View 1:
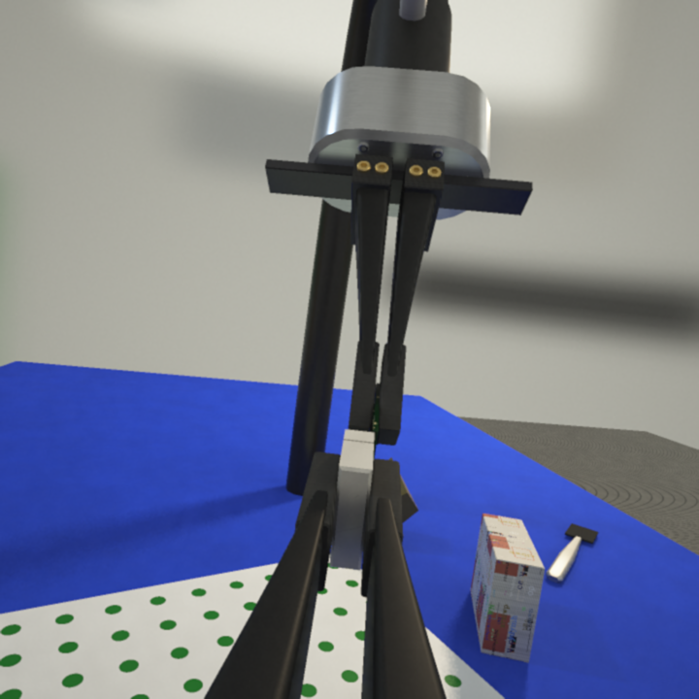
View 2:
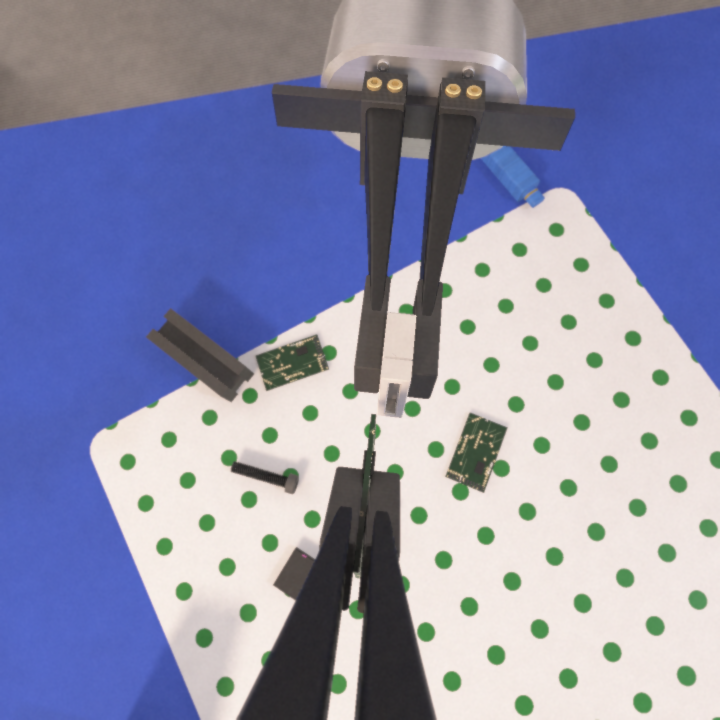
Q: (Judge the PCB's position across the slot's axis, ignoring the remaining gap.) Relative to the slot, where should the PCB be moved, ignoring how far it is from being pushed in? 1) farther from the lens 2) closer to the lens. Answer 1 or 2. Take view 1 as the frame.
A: 2
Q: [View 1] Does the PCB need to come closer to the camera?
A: Yes.
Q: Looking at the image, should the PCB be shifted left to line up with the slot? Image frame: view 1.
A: Yes
